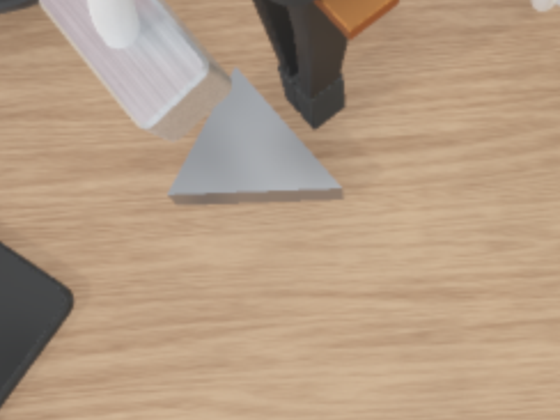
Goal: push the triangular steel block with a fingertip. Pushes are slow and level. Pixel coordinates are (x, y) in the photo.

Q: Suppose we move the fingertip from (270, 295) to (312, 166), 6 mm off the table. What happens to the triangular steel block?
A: It slides, and turns counterclockwise by about 35° (seen from above).
